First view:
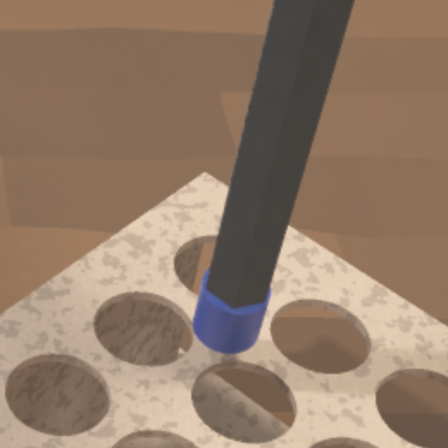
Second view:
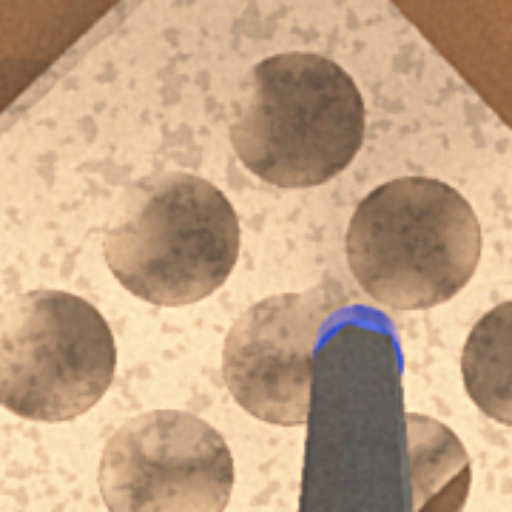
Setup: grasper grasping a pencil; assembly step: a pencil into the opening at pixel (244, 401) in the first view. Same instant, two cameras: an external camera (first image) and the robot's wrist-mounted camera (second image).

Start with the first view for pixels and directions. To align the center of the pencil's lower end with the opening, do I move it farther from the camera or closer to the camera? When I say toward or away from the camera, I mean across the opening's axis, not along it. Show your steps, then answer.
The first view: leading end at (224, 330), opening at (244, 401)
The second view: leading end at (358, 346), opening at (289, 359)
Let g be the gap along the axis, d the offset away from the first view's camera, and s the offset to the right in the first view
s ≈ -5.5 mm
In the first view it looks 9.3 mm out along the axis: 0.66 g + 0.75 d + 0.01 s = 9.3
In the second view it looks 8.0 mm across the axis (right is positive): 0.83 d - 0.56 s = 8.0
Solving: g = 7.4 mm, d = 5.9 mm
Answer: closer
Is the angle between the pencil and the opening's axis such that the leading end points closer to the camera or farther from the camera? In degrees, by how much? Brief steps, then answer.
Leading end at (224, 330)
50 mm back along its center line: (289, 88)
If it were straight, that would be at (293, 66)
The difference has a component of 21.1 px closer to the camera
At about 4.65 px/mm, that's 21.1 / 4.65 = 4.5 mm
Its rear end leans asin(4.5 / 50) = 5° that way, so its leading end points farther from the camera
Answer: farther, 5 degrees
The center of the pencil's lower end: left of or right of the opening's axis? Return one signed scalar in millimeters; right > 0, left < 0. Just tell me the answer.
-5.5
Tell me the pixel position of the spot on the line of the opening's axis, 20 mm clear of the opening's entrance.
(270, 311)
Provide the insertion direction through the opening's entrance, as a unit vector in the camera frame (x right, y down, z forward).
[-0.06, 0.73, 0.69]
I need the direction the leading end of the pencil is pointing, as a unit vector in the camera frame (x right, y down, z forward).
[-0.03, 0.66, 0.75]
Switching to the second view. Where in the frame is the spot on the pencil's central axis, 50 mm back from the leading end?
(357, 449)
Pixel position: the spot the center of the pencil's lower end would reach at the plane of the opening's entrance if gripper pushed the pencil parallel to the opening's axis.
(352, 332)
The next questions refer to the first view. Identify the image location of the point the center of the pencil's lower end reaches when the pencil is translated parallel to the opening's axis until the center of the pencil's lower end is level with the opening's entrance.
(216, 363)
